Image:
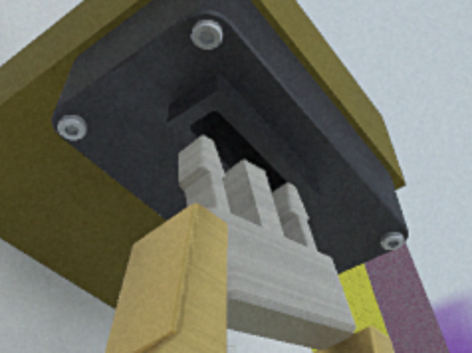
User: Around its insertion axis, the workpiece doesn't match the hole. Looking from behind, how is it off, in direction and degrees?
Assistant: Counter-clockwise by 6°
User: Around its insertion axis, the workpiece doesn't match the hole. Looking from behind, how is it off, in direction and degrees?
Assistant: Counter-clockwise by 6°
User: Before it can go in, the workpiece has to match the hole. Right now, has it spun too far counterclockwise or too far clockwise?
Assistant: counterclockwise
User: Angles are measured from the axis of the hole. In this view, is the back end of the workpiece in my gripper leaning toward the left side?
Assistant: No
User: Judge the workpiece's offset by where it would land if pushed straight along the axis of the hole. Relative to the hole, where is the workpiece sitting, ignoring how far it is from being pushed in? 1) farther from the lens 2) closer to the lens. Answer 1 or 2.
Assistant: 2
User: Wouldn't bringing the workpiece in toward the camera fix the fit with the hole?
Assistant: No
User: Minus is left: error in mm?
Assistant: -1.7 mm
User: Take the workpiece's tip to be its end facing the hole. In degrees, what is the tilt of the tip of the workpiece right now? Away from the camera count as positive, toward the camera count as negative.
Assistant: -10°
